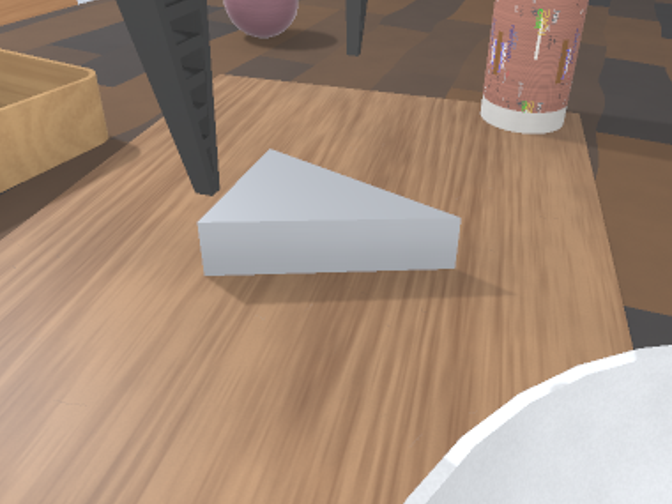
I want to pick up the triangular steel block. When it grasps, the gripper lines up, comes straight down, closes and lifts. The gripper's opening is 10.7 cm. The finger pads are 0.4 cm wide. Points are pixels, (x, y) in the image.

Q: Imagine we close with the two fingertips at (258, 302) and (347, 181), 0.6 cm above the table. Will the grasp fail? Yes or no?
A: No
